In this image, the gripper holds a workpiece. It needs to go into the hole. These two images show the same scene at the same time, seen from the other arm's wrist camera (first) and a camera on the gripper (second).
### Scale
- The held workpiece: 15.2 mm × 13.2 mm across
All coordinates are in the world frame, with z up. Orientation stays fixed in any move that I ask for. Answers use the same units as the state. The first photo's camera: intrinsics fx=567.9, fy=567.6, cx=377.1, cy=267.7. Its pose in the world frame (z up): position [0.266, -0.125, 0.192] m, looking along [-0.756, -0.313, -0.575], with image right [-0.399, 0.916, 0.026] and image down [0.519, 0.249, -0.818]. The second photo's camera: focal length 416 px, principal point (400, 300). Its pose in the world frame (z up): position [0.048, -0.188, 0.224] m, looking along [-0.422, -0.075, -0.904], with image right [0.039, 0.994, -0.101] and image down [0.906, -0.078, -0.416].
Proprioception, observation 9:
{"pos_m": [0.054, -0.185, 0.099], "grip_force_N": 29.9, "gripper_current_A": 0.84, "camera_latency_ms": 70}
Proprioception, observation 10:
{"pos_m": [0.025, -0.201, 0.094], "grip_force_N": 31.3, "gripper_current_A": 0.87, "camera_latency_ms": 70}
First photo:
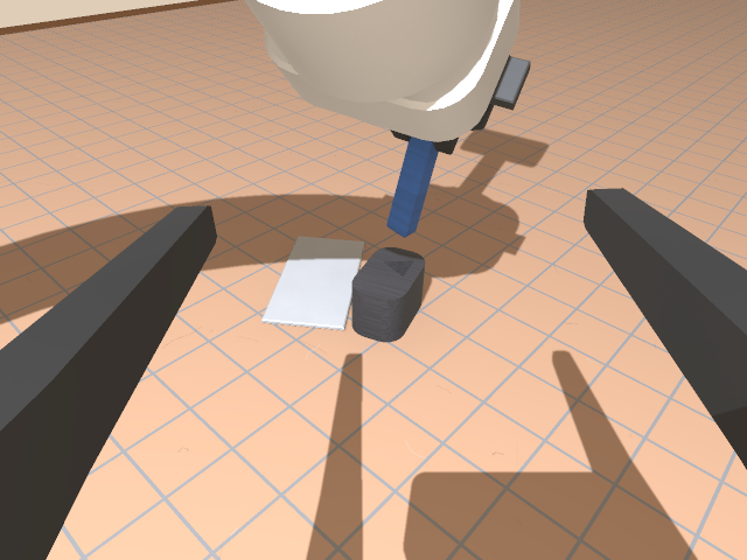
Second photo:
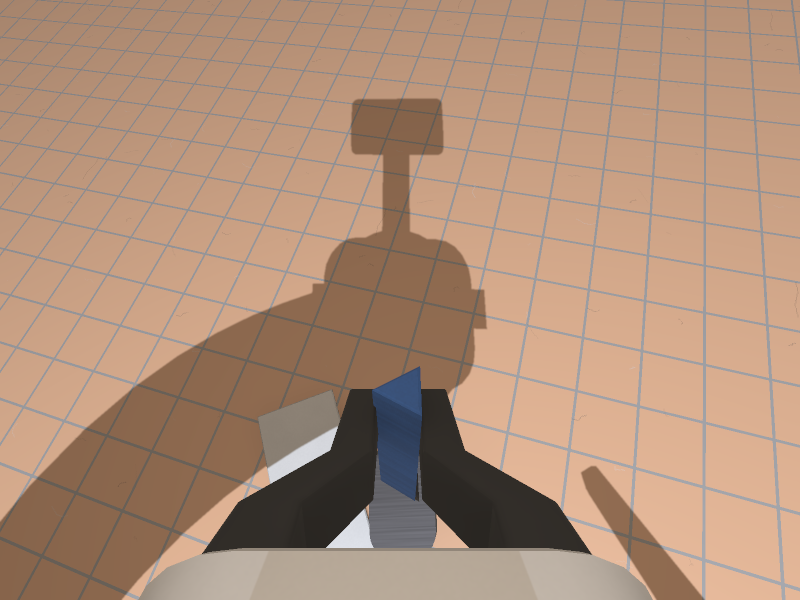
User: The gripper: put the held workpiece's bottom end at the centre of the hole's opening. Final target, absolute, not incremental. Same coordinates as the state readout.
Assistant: [0.025, -0.201, 0.074]
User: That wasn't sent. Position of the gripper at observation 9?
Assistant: [0.054, -0.185, 0.099]
